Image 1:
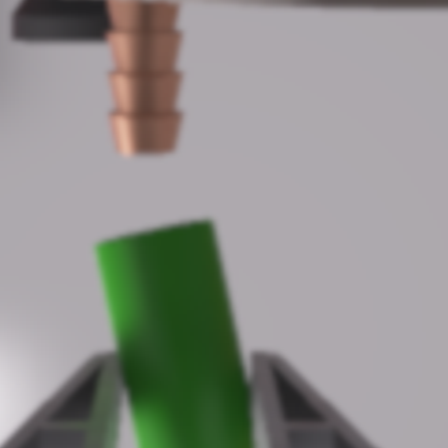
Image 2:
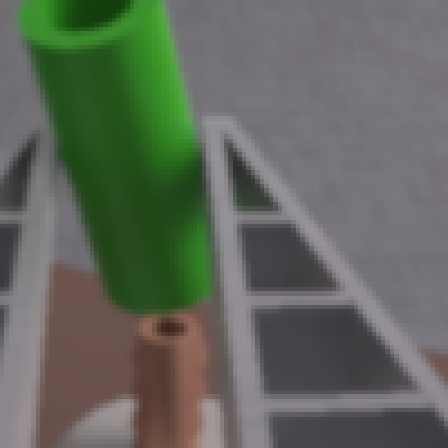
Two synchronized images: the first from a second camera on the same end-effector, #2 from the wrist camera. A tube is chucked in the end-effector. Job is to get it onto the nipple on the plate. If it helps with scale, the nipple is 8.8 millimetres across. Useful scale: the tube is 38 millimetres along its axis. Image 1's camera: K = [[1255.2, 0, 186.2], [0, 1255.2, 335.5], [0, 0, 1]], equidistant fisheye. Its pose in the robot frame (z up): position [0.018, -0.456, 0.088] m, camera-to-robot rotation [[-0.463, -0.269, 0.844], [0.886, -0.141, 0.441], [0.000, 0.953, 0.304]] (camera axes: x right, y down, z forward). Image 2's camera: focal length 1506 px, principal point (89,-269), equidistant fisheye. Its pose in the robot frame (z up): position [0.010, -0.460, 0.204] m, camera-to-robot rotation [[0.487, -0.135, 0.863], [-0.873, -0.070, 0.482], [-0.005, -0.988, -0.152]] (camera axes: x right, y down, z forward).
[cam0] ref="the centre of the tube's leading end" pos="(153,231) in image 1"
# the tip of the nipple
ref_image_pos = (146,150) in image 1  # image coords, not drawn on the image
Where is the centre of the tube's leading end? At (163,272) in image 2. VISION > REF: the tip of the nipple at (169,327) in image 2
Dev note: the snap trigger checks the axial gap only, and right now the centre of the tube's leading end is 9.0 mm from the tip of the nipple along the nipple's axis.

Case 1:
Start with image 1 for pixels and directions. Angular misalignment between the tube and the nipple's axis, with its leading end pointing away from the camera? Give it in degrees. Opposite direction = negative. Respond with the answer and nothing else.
16
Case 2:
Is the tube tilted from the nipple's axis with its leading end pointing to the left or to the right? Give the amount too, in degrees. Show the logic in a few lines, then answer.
Leading end at (153,231)
20 mm back along its center line: (190,401)
If it were straight, that would be at (154,395)
The difference has a component of 34.5 px to the right
At about 8.51 px/mm, that's 34.5 / 8.51 = 4.1 mm
Its back end leans asin(4.1 / 20) = 12° that way, so its leading end points to the left
So: 12° left
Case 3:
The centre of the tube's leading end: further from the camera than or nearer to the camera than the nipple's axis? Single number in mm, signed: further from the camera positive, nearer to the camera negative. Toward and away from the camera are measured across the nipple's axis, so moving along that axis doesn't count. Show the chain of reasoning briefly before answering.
Image 1: leading end at (153,231), nipple at (146,150)
Image 2: leading end at (163,272), nipple at (169,327)
Let g be the gap along the axis, d the offset away from image 1's camera, and s the offset to the right in image 1
s ≈ 0.8 mm
In image 1 it looks 9.3 mm out along the axis: 0.99 g - 0.16 d = 9.3
In image 2 it looks 6.3 mm out along the axis: 0.85 g + 0.52 d = 6.3
Solving: g = 9.0 mm, d = -2.6 mm
So: -2.6
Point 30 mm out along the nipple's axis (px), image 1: (148,394)
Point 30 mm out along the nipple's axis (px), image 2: (173,92)
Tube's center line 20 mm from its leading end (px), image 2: (126,140)
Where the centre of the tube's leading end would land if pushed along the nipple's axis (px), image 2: (162,339)
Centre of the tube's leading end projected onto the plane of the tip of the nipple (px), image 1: (152,154)
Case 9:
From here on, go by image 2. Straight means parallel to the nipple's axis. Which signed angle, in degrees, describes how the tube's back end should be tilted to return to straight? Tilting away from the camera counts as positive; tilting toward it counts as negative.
+16°
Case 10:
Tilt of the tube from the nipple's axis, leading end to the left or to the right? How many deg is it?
12° right
